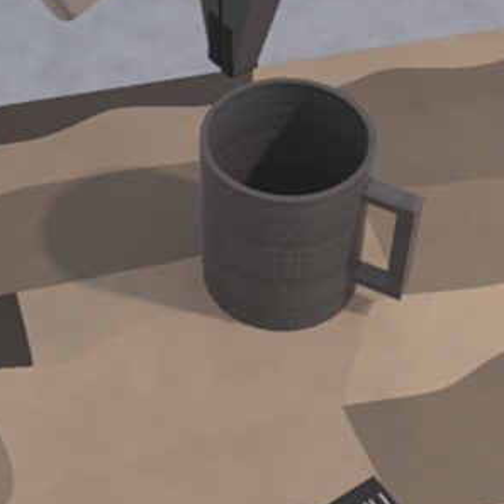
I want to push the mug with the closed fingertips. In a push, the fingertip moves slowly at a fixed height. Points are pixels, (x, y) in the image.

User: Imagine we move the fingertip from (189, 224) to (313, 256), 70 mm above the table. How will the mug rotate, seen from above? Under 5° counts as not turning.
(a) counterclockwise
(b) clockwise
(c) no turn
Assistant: a
